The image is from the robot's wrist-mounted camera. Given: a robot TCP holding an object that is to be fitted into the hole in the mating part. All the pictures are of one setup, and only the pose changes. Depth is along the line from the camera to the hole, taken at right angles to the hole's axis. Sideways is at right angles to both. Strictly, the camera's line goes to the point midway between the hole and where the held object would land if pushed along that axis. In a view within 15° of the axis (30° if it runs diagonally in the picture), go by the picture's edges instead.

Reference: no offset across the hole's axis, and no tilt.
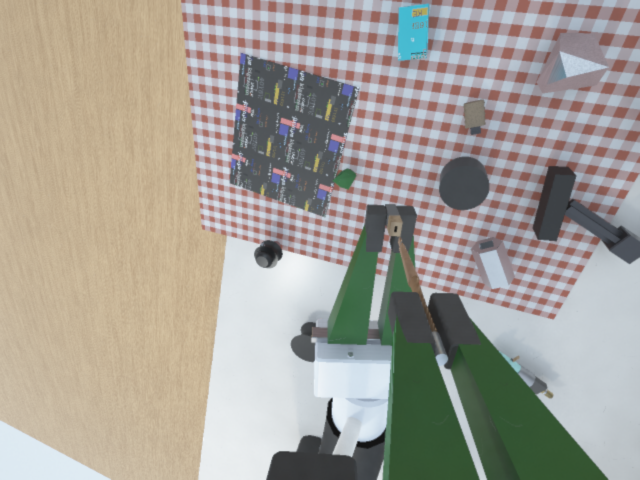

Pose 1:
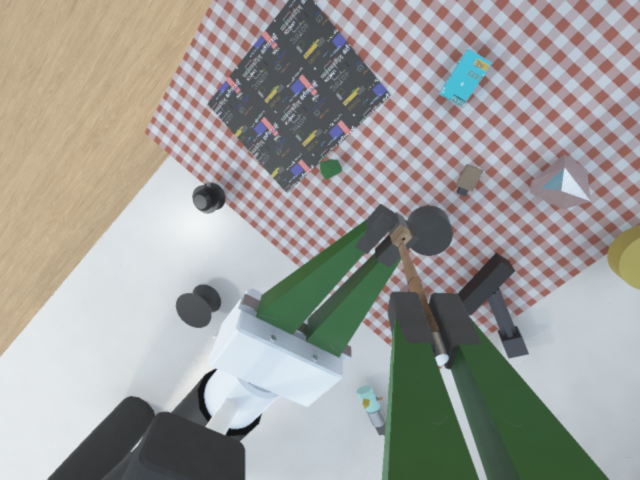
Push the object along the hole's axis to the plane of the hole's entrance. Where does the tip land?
[398, 238]
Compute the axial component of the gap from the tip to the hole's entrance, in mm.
2

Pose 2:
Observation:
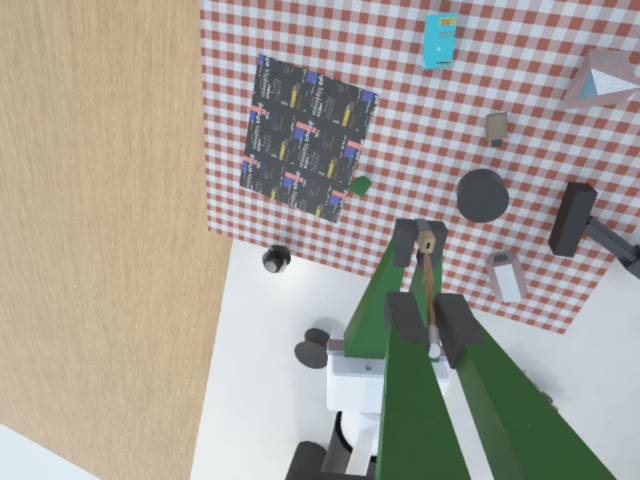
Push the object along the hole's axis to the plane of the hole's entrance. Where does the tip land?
[424, 248]
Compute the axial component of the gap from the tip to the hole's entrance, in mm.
4

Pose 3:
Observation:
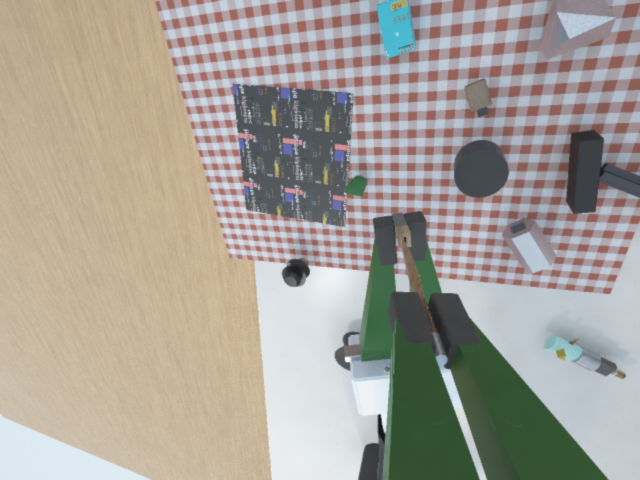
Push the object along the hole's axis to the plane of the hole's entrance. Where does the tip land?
[401, 238]
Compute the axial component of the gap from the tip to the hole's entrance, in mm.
0

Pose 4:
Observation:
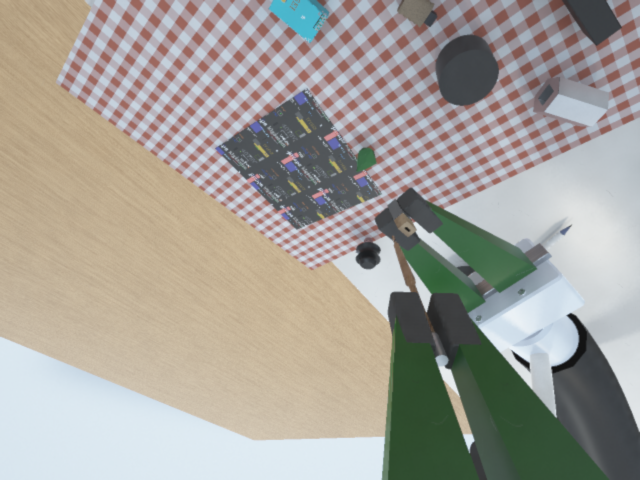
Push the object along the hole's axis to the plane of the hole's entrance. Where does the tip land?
[391, 233]
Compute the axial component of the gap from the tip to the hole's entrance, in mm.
4

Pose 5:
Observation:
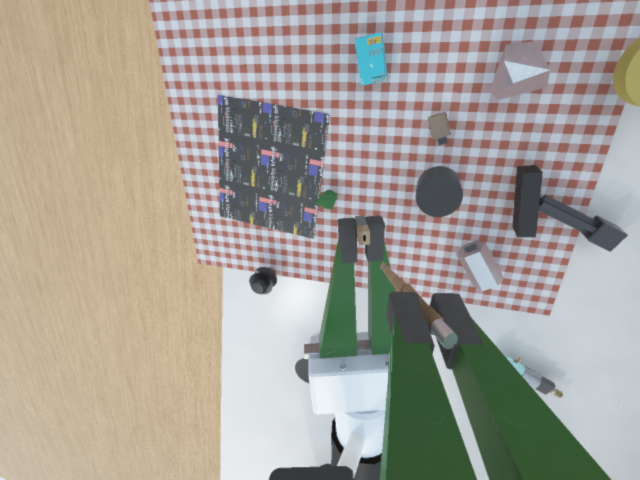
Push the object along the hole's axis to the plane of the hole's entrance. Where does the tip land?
[375, 246]
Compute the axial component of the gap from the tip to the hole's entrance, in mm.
22

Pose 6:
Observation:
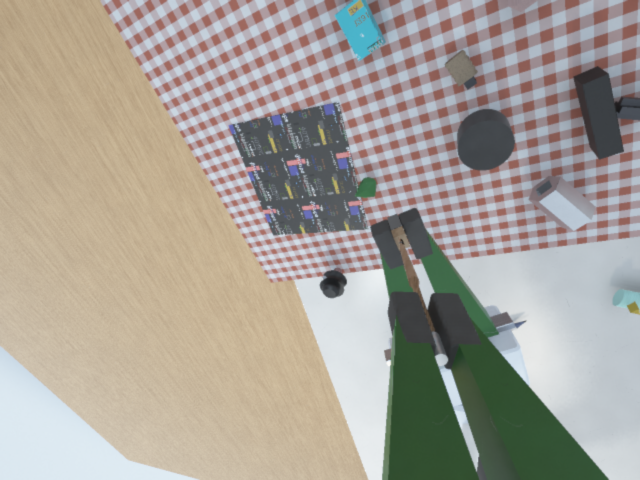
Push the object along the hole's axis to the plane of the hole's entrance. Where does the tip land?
[399, 239]
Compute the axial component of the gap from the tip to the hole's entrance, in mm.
0

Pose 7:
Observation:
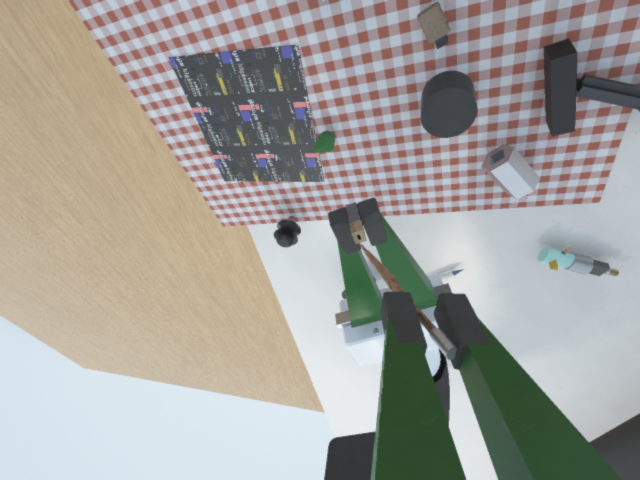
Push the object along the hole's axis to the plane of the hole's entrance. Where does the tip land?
[360, 240]
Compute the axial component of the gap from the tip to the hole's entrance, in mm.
5
